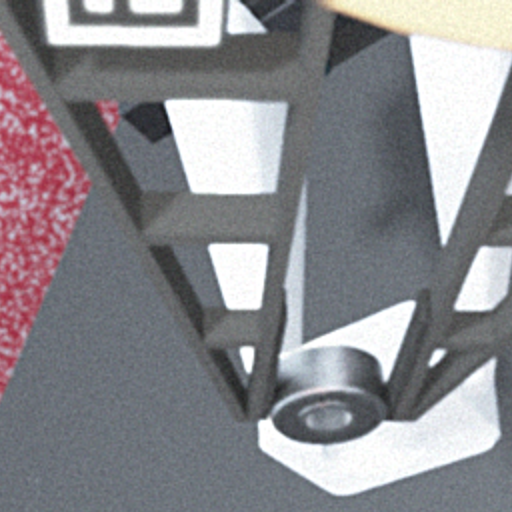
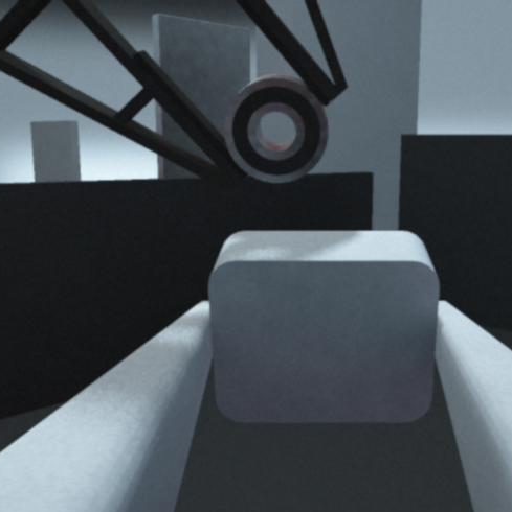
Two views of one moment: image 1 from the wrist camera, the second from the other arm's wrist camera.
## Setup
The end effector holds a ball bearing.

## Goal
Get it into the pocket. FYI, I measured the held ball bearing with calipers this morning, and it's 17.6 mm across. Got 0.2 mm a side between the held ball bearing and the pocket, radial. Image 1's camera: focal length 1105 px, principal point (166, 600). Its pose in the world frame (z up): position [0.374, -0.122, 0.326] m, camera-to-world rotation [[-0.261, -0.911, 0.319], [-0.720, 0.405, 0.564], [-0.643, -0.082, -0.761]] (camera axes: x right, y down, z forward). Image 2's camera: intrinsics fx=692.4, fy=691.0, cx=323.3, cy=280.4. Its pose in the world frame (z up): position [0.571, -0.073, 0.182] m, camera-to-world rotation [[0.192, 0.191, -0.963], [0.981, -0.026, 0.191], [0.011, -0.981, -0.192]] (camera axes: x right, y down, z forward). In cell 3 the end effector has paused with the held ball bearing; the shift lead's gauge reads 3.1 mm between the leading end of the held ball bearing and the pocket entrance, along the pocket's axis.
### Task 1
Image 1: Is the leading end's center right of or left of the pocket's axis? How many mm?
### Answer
Left, 6.9 mm

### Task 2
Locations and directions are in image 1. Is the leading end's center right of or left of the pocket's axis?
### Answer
Left

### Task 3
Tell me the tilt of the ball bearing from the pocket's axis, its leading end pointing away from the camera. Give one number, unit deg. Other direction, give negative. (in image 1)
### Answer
0

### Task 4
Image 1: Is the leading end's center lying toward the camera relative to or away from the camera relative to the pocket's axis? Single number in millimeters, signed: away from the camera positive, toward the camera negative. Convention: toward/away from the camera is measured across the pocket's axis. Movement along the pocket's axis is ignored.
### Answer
-31.5

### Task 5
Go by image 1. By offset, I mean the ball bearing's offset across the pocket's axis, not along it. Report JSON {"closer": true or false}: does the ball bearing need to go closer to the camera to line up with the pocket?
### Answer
{"closer": false}
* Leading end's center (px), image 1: (325, 376)
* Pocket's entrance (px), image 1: (373, 449)
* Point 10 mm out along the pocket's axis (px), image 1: (376, 500)
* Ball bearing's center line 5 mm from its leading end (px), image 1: (327, 404)
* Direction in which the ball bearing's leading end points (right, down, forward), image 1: [0.00, -0.94, 0.35]
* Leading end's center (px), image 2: (276, 131)
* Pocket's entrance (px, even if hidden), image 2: (332, 306)
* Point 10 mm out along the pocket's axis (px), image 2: (331, 285)
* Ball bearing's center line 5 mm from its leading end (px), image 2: (278, 126)
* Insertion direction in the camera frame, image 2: [0.00, 0.37, -0.93]
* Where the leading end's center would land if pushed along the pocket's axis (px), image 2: (275, 135)
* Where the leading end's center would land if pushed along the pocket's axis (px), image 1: (325, 358)

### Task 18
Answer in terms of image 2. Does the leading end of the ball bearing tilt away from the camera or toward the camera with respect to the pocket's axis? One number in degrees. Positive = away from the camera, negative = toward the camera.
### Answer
0

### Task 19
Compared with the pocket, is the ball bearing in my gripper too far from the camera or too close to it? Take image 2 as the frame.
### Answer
It's too close to the camera.

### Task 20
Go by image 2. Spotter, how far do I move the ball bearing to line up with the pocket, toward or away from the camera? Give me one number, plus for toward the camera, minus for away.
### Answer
-29.8 mm
